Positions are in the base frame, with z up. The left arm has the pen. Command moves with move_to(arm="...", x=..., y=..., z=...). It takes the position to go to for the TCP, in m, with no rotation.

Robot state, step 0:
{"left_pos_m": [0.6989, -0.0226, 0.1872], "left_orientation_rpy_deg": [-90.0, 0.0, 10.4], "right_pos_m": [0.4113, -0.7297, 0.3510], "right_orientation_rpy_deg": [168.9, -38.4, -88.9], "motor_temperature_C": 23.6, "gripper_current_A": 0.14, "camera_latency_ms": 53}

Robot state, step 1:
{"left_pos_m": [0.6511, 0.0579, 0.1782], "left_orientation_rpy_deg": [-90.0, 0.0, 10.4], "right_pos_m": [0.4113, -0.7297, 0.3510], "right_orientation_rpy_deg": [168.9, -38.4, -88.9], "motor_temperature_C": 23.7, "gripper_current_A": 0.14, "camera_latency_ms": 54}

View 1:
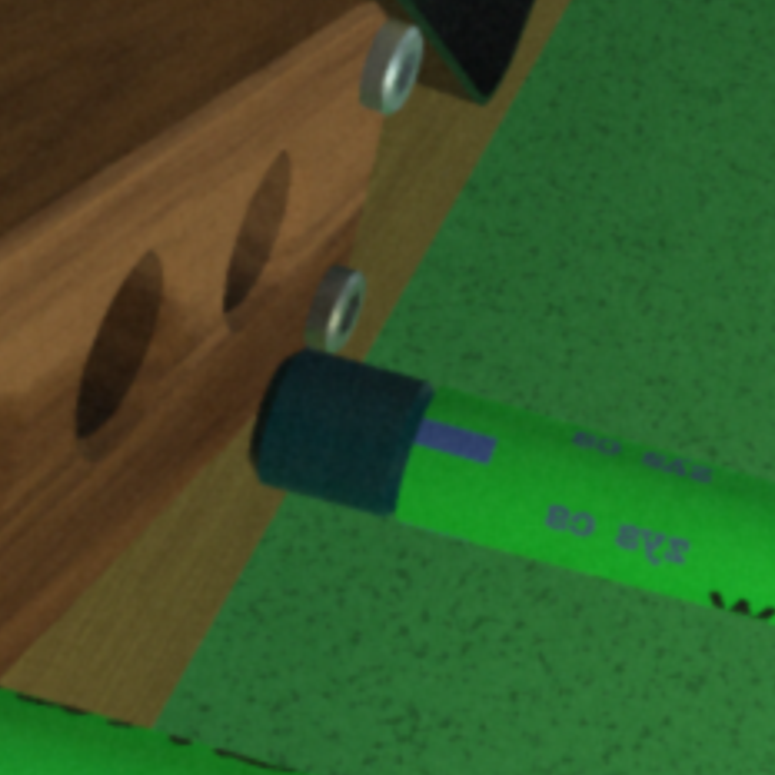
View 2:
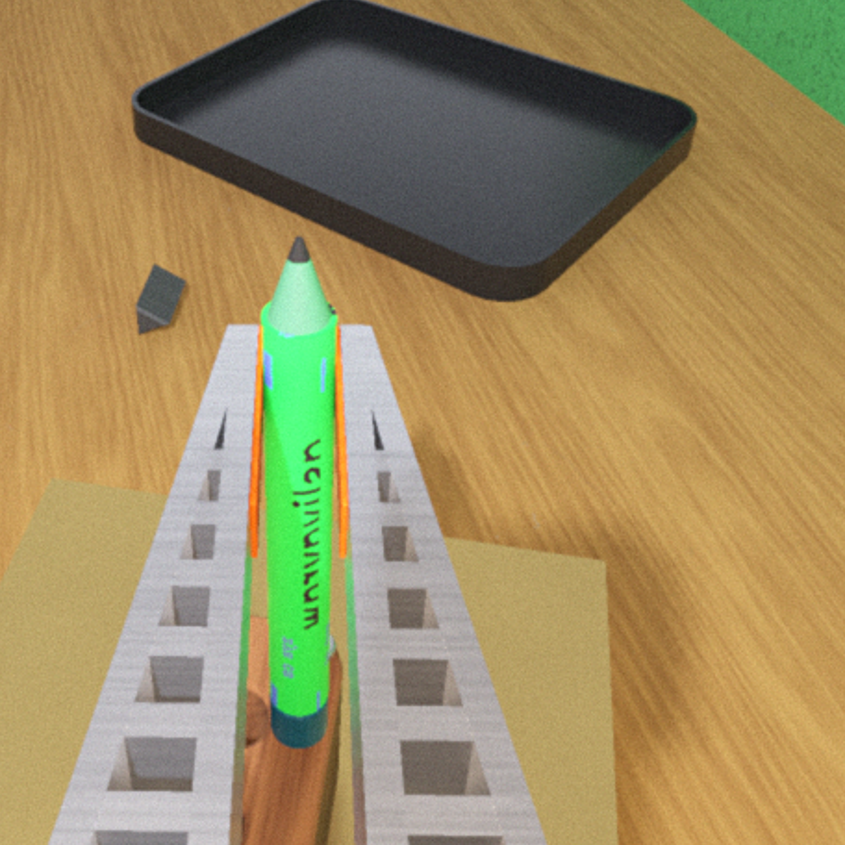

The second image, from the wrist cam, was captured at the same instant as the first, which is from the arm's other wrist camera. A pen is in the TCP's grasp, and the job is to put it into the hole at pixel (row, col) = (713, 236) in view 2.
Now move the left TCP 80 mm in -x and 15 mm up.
move_to(arm="left", x=0.5711, y=0.0579, z=0.1932)
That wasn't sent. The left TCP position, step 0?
[0.6989, -0.0226, 0.1872]
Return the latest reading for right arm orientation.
[168.9, -38.4, -88.9]
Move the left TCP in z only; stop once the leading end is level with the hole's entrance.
move_to(arm="left", x=0.6511, y=0.0579, z=0.1752)
